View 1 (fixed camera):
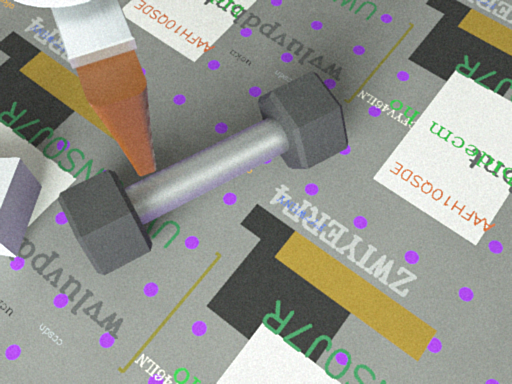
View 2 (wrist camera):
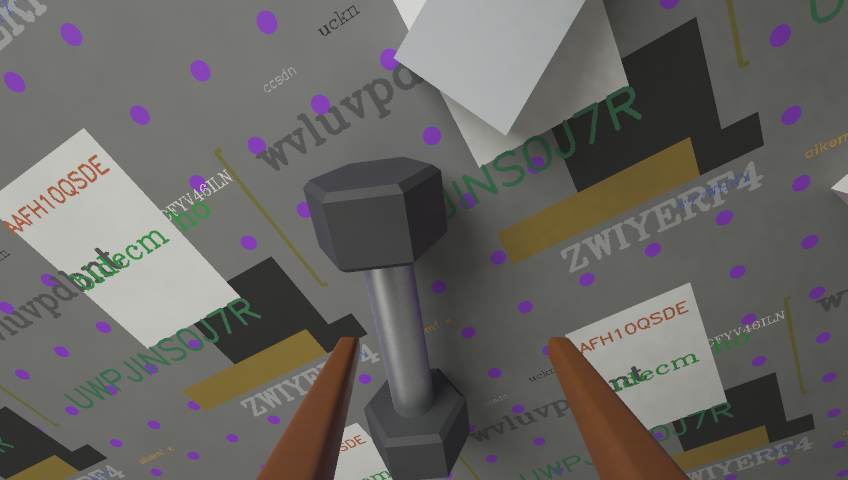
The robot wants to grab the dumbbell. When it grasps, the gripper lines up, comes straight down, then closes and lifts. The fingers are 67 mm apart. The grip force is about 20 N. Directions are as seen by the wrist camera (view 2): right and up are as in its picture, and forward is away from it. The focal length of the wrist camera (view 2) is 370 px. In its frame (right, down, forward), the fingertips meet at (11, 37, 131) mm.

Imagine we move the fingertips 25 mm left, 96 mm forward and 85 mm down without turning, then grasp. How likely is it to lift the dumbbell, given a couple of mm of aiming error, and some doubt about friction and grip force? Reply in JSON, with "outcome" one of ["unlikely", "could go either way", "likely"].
{"outcome": "unlikely"}
